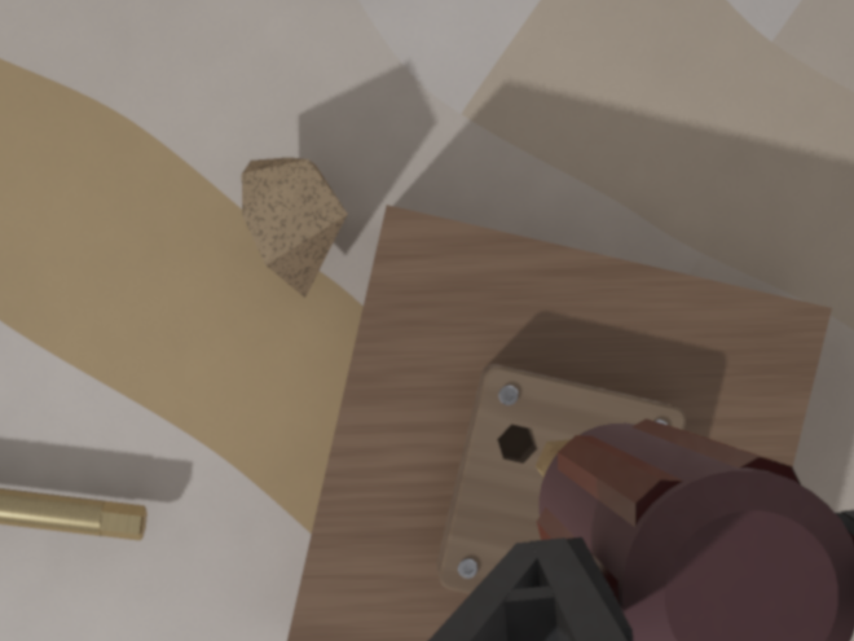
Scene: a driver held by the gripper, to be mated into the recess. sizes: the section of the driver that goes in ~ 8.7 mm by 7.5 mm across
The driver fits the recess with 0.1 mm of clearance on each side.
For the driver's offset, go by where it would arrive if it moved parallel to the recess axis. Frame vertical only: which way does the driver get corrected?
Toward the bottom
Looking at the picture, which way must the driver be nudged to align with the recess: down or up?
Down
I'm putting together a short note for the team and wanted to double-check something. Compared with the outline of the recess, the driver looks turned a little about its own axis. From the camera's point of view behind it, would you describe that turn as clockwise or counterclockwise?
Counterclockwise
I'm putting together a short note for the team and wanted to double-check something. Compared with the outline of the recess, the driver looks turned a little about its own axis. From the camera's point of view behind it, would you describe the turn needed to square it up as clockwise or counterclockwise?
Clockwise
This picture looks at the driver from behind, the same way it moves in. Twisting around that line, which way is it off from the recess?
Counterclockwise.
